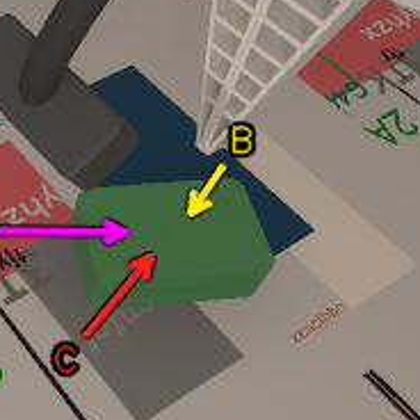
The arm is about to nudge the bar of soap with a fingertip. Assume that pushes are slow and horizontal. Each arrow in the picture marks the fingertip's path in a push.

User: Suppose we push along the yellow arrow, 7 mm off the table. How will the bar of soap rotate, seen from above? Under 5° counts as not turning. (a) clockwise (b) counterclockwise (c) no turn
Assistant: a
